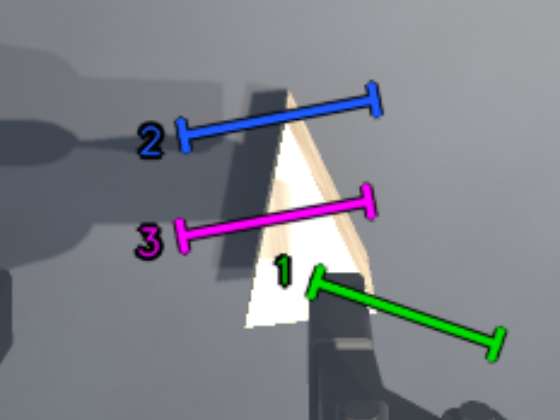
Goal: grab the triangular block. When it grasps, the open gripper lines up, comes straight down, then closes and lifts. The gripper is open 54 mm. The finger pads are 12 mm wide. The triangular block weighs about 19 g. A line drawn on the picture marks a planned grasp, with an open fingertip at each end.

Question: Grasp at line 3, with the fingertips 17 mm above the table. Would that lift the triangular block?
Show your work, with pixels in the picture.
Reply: Open fingertips: [182, 236] and [368, 201]
Way in: clear.
The fingers overlap it by 16 mm from their tips.
Width at the pads: 24 mm
Once gripped, the pads press on it about 20° from head-on.
Weight: about 19 g
Center of mass: [302, 227], 4 mm horizontally from the middle of where it's gripped
The pads can hold that.
Answer: Yes.
